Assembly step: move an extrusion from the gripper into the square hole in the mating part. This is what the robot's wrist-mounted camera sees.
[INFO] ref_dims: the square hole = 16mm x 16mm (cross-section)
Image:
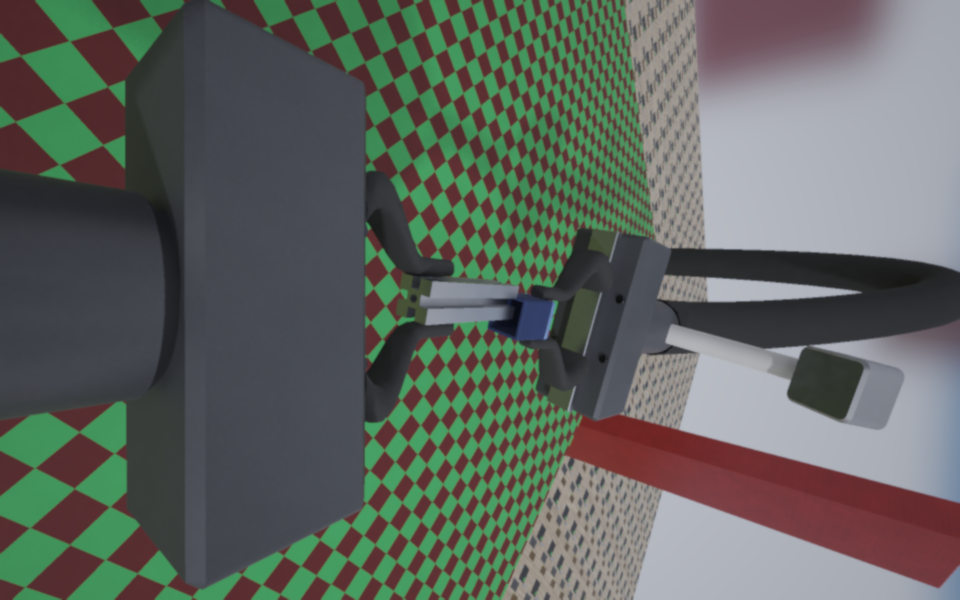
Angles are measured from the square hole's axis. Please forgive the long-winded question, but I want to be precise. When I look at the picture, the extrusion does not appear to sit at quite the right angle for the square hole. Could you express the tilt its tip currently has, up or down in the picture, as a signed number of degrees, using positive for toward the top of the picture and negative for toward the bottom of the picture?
+2°
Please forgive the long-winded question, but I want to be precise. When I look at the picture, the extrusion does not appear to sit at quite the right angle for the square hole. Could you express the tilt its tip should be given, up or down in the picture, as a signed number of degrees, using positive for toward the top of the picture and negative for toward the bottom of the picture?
-2°
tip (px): (501, 298)
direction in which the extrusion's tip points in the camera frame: [0.62, -0.01, 0.79]
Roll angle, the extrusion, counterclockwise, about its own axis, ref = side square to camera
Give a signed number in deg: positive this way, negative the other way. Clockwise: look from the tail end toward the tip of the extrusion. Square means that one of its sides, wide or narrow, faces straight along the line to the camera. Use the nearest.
-13
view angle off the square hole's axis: 39°
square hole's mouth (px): (505, 315)
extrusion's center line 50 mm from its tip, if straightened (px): (414, 292)
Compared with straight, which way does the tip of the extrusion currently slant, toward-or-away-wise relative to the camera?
Away from the camera
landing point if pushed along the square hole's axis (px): (503, 299)
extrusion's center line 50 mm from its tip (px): (425, 298)
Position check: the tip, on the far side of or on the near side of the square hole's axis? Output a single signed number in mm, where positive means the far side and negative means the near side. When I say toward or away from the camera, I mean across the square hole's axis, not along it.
2
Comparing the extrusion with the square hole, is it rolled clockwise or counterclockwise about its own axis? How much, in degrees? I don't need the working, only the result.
counterclockwise, 1°
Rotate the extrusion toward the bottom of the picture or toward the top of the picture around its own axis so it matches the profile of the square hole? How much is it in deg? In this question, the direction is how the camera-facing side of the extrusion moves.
down, 1°
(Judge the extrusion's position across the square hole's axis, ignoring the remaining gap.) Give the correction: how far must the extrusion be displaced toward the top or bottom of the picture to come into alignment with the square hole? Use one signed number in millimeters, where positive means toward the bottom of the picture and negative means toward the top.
+7 mm
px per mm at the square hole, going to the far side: 1.7
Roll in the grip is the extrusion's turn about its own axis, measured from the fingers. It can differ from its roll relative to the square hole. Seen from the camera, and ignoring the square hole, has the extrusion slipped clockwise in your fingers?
Yes
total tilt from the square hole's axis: 7°
